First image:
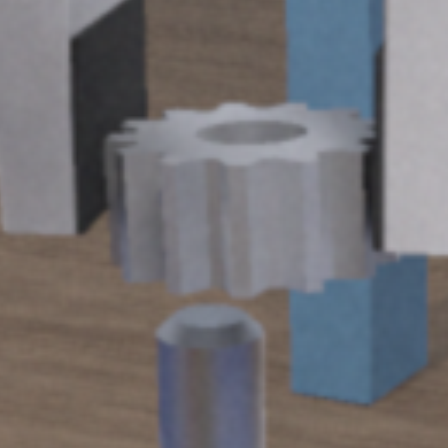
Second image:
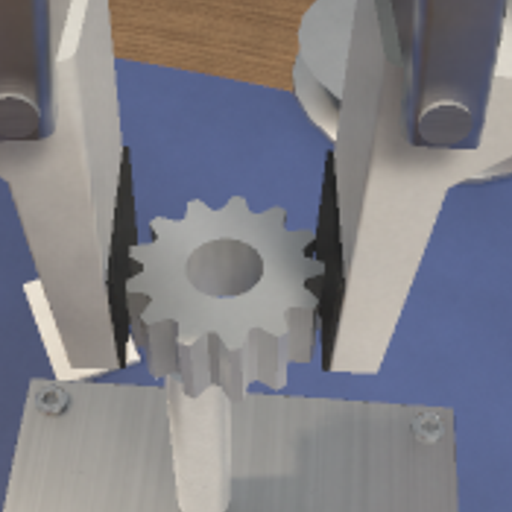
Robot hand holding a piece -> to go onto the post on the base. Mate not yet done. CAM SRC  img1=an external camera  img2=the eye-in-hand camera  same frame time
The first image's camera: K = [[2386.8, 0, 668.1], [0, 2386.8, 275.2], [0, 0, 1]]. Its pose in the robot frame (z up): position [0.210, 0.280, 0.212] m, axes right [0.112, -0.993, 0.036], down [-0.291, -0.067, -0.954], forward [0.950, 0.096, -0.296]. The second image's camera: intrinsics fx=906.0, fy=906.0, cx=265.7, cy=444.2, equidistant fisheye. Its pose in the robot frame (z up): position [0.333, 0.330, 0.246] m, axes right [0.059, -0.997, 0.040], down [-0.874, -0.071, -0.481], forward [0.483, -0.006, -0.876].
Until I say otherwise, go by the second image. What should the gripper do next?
Move the piece 4 mm left and 1 mm towards the camera. Then push it straight on.
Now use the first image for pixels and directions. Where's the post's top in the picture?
x=209, y=315
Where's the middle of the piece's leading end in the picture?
x=257, y=256
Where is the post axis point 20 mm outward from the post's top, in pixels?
x=204, y=89
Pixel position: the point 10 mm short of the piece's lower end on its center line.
x=252, y=143
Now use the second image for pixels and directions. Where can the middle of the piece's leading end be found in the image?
x=226, y=322
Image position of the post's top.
x=196, y=351
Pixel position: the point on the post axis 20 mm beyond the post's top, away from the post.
x=192, y=253
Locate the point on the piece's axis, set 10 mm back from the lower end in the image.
x=224, y=272
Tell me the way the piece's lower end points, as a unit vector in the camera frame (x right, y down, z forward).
[-0.01, 0.50, 0.87]
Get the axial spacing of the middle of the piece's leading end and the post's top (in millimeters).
5
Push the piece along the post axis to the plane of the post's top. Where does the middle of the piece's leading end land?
x=226, y=345
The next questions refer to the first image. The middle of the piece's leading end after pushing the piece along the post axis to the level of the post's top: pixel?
x=258, y=314
